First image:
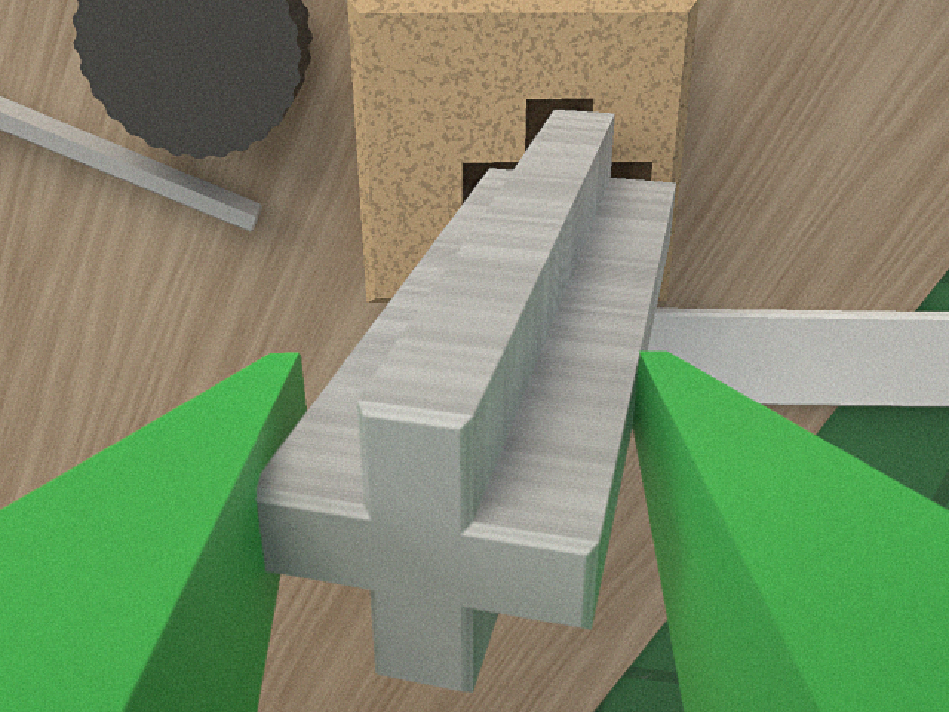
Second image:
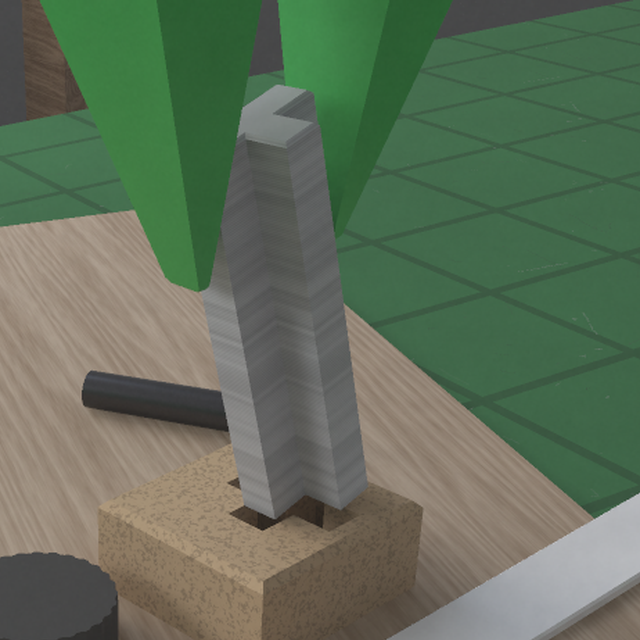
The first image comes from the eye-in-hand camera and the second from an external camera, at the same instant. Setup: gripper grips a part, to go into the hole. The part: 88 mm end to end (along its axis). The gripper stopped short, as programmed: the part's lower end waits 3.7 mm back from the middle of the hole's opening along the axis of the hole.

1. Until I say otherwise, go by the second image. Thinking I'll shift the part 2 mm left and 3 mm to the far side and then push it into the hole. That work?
Not yet. That move goes the wrong way. Swing the part's rear end 10.0° right and 10.7° to the far side, pivoting on its tip. Move the part 2 mm left and 3 mm to the near side. Then slide it straight in.

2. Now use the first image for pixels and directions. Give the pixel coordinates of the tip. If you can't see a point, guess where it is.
(580, 201)

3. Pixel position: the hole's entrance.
(556, 192)

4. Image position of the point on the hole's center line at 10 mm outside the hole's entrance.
(561, 216)

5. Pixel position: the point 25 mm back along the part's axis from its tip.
(552, 263)

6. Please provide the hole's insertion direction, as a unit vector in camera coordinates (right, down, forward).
[-0.01, -0.50, 0.87]

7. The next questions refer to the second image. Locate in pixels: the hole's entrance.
(291, 498)

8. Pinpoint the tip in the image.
(303, 479)

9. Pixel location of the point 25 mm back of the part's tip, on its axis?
(288, 389)

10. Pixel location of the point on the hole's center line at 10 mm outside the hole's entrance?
(294, 459)

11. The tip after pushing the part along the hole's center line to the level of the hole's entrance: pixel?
(302, 493)

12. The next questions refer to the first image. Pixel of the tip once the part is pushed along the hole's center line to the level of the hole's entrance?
(577, 193)

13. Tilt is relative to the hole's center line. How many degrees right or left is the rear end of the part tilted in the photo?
13.7° left.
